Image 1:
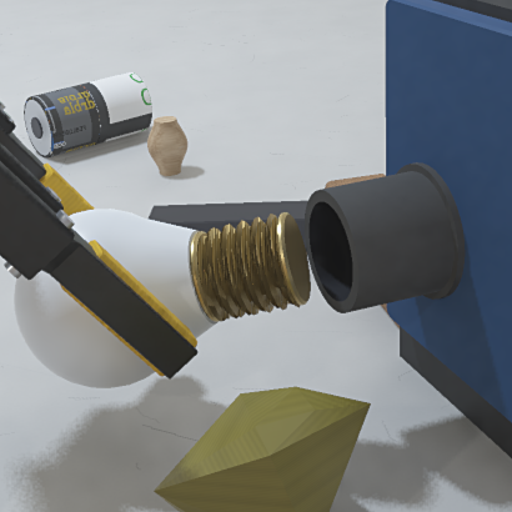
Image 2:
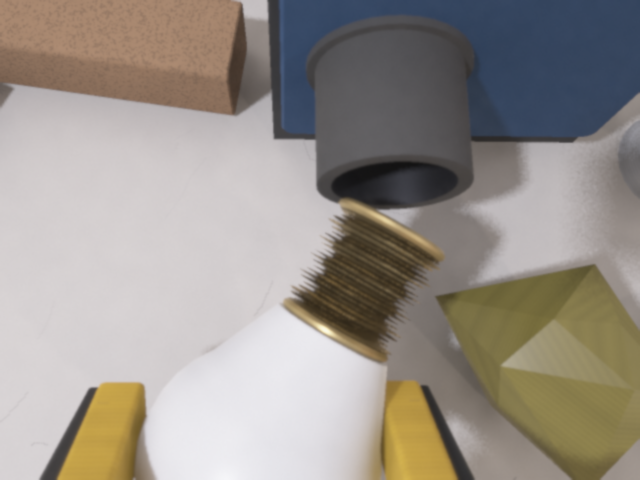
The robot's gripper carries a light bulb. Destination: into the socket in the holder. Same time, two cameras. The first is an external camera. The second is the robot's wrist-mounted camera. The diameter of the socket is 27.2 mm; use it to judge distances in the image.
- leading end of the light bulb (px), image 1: (297, 257)
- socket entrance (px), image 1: (330, 251)
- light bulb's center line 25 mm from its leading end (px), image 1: (209, 276)
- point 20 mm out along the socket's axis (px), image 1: (259, 267)
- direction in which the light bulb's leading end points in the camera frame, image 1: [0.92, -0.20, -0.33]
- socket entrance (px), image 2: (394, 185)
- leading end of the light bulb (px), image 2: (393, 226)
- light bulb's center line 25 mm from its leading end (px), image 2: (335, 329)
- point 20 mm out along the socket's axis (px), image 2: (398, 276)
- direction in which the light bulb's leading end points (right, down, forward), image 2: [0.50, -0.87, 0.02]
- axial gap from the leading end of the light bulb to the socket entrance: 9.1 mm
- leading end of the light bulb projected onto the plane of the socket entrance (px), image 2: (392, 185)
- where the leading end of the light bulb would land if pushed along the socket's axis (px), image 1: (329, 250)
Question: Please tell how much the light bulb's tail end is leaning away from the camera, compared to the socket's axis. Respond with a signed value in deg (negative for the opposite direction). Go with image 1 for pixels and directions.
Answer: 33.1
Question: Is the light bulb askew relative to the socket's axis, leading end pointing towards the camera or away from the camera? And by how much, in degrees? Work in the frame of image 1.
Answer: 33.1° towards
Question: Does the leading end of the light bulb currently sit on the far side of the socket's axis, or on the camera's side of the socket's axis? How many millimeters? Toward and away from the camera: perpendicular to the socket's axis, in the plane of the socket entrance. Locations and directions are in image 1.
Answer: 0.3 mm to the far side
